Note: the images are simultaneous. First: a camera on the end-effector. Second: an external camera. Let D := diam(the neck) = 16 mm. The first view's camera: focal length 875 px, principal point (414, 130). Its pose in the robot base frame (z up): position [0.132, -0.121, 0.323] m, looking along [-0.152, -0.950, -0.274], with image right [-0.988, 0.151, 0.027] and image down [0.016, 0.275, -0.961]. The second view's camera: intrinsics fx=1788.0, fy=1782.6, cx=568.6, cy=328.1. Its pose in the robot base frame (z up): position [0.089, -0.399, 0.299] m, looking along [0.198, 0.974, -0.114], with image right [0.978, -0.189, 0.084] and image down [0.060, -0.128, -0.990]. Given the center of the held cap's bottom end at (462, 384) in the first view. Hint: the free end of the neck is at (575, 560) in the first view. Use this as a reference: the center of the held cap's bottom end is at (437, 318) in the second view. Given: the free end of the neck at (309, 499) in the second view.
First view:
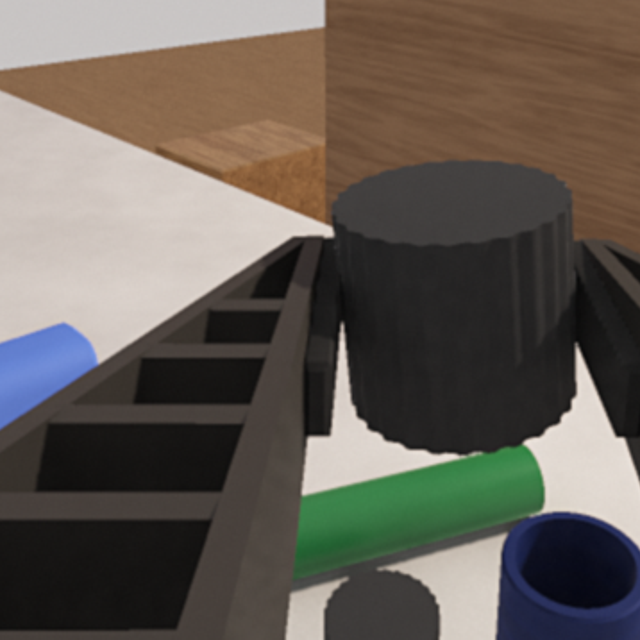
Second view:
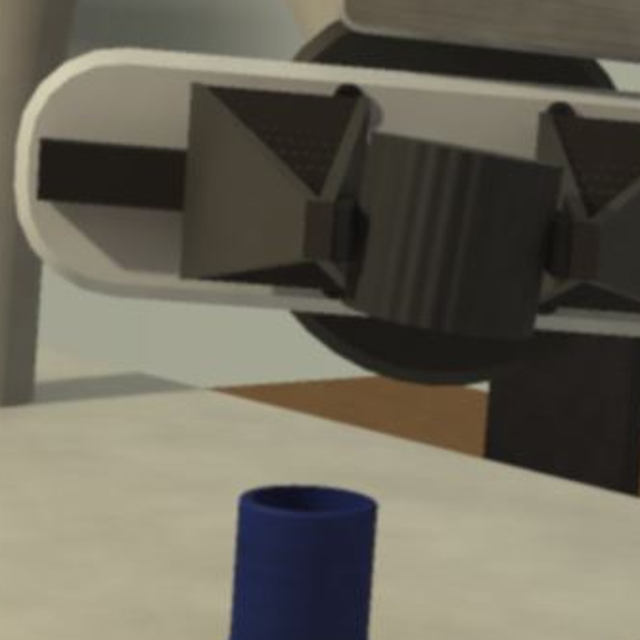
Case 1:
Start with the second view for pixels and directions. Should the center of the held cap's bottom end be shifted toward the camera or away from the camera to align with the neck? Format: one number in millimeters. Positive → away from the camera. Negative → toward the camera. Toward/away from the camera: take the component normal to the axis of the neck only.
-0.6
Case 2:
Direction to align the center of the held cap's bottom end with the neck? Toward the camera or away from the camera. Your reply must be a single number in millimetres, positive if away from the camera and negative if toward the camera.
-0.6
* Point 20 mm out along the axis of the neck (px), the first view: (590, 398)
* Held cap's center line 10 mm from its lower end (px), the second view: (452, 233)
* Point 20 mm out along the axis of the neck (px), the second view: (320, 328)
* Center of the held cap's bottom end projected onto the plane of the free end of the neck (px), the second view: (423, 505)
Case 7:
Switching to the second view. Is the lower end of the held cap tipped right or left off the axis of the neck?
Left
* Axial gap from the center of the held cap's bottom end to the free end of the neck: 22.0 mm
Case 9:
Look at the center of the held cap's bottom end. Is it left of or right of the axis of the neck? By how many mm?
Right, 13.2 mm
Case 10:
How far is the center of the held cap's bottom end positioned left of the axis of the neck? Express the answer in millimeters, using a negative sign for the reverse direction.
-13.2
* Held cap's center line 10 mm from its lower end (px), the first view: (457, 293)
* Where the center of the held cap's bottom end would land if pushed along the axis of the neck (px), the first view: (454, 567)
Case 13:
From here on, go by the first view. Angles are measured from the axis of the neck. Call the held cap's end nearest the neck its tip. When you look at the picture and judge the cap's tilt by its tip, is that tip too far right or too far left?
The tip is too far right.
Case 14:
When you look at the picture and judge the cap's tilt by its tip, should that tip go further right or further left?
The tip should go further left.
